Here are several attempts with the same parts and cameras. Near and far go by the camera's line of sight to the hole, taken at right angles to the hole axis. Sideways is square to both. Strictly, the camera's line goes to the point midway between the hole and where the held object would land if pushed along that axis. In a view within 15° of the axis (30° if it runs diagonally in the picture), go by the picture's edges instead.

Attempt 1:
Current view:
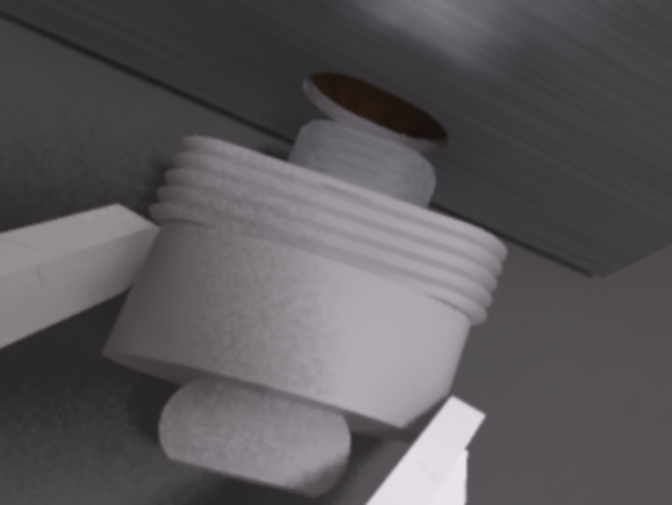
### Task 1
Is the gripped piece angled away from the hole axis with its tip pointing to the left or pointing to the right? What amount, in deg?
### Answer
0°
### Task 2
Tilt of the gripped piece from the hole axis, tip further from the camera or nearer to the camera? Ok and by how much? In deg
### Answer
0°
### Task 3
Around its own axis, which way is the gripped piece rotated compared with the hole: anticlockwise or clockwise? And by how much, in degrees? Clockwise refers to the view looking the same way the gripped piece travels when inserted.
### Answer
Anticlockwise, 14°
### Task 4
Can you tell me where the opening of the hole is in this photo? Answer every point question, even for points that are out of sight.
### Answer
(377, 115)
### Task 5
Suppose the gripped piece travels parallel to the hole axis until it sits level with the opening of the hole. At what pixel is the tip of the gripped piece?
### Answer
(391, 100)

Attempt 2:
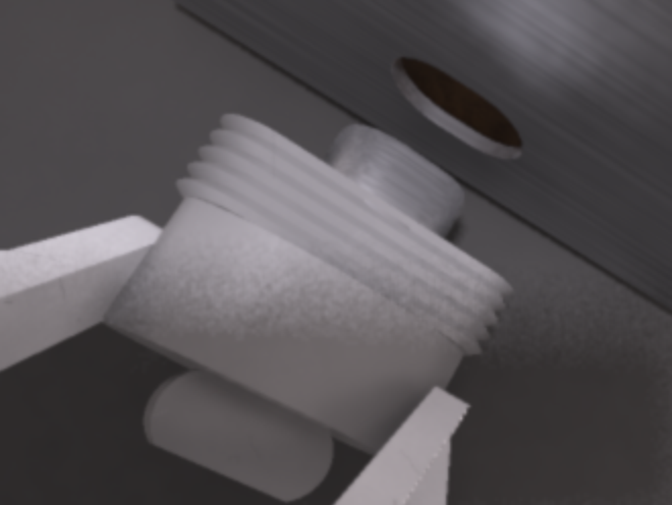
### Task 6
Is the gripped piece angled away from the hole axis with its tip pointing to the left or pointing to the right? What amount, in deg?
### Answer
Left, 5°
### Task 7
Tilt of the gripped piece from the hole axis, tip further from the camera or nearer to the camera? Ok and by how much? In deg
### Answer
Nearer, 2°
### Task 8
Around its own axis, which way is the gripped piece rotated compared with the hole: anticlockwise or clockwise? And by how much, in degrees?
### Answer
Clockwise, 21°
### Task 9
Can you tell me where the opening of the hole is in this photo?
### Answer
(457, 110)
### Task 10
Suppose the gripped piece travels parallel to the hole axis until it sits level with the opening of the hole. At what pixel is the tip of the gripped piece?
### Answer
(450, 107)

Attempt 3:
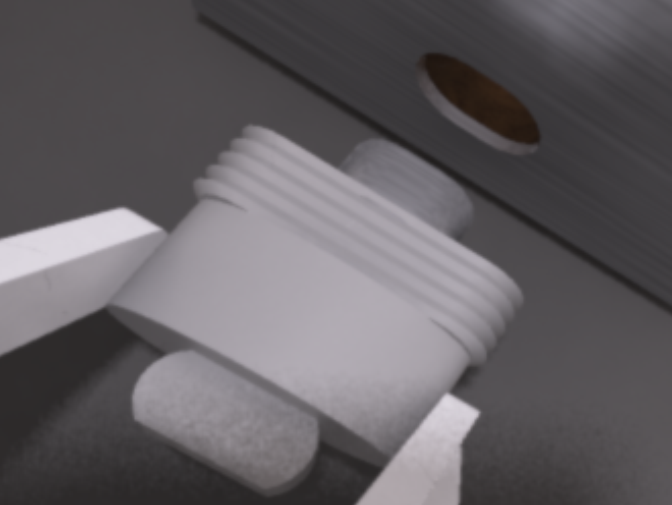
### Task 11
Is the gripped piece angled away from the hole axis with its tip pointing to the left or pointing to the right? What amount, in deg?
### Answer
0°
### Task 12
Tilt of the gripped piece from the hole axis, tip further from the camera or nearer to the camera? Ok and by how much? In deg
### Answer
0°
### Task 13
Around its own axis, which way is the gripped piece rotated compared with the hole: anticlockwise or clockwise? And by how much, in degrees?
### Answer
0°
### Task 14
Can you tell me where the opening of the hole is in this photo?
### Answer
(478, 106)
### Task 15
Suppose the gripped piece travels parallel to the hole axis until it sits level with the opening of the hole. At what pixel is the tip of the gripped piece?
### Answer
(478, 106)

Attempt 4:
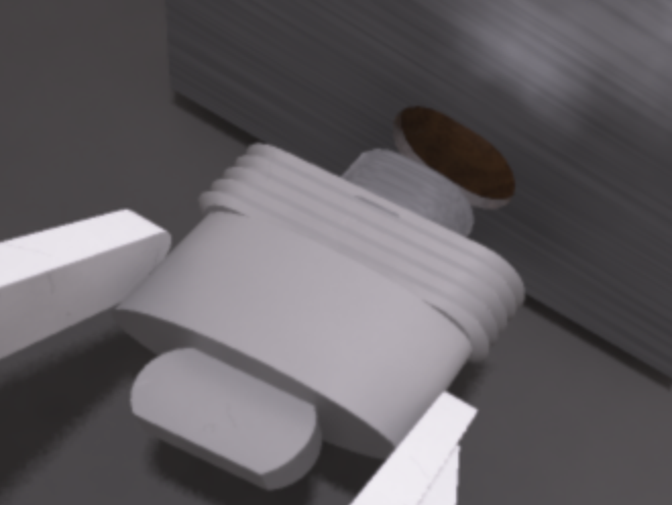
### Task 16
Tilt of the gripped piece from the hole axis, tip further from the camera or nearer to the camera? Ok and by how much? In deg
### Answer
Nearer, 5°
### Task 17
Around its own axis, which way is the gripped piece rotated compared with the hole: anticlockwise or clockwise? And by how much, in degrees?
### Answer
Anticlockwise, 9°
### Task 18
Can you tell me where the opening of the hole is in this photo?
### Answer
(453, 159)
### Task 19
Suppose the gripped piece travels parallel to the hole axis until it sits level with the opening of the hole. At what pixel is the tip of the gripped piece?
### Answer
(460, 143)

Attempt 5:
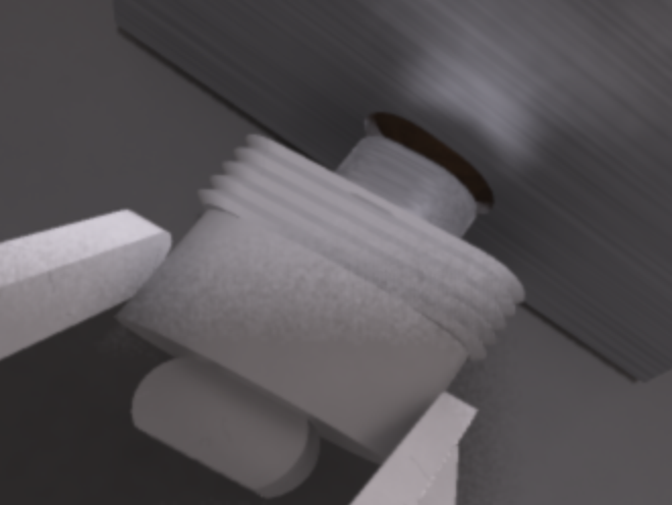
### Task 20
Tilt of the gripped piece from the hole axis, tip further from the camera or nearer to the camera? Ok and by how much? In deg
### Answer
Nearer, 5°
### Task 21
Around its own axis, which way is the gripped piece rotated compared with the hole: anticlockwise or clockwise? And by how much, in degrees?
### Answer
Anticlockwise, 20°
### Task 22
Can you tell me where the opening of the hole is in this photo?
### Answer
(429, 165)
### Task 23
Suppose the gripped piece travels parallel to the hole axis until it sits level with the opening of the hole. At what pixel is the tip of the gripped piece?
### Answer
(436, 157)
